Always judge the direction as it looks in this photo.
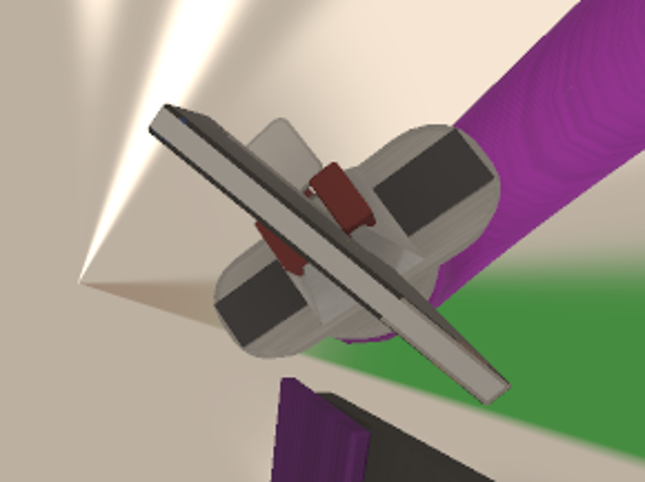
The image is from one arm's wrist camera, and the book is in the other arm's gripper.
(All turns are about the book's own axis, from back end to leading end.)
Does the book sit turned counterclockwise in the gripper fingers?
yes
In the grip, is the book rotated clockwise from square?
no
